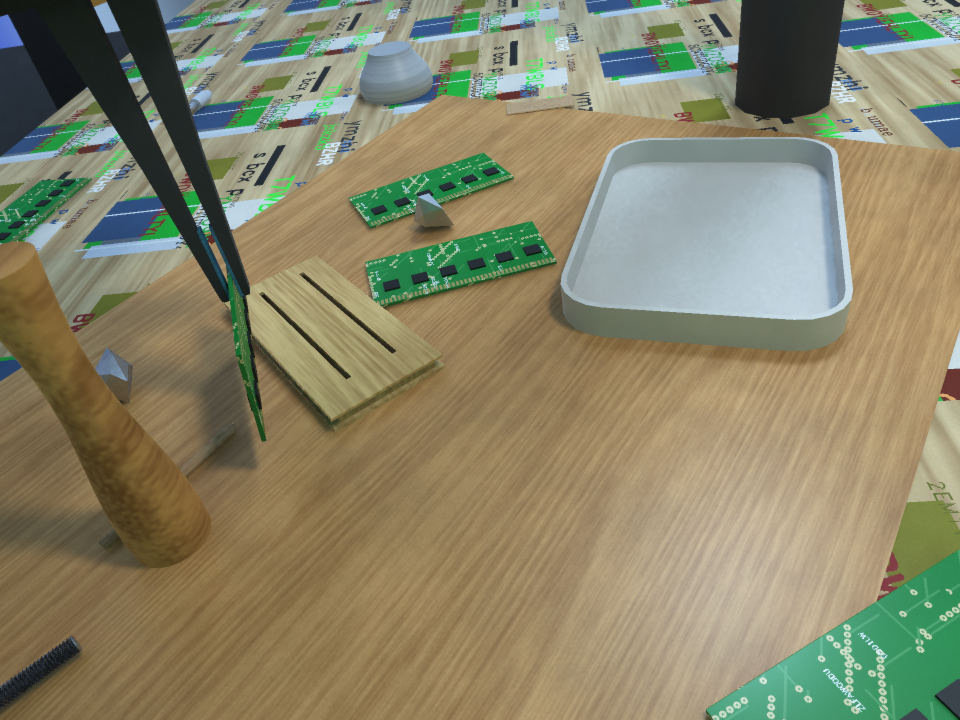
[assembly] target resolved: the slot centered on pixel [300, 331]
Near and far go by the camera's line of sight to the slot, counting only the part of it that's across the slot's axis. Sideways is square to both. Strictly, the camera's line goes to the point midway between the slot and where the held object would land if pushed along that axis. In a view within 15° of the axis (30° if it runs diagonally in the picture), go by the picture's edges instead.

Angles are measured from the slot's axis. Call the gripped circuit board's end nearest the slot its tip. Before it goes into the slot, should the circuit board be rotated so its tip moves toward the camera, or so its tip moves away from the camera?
It should be rotated so its tip moves toward the camera.
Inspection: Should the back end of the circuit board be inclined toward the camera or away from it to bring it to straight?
The back end should be inclined 6.2° away from the camera.
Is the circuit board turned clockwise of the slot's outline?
Yes.
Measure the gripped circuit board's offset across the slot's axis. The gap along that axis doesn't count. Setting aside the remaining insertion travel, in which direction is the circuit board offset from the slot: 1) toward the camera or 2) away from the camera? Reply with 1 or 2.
1
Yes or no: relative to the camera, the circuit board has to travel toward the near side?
No
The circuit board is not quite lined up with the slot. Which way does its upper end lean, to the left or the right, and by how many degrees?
To the right, 6.4°
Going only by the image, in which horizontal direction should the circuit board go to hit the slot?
Rightward
